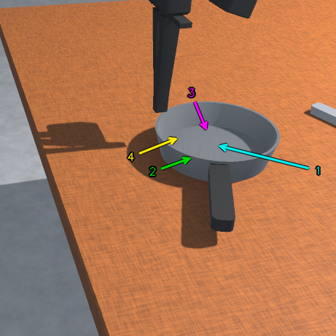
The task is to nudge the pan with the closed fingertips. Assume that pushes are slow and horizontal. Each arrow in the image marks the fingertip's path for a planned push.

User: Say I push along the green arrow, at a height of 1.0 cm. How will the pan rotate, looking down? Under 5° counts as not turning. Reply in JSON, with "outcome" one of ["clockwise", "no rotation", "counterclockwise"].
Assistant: {"outcome": "no rotation"}
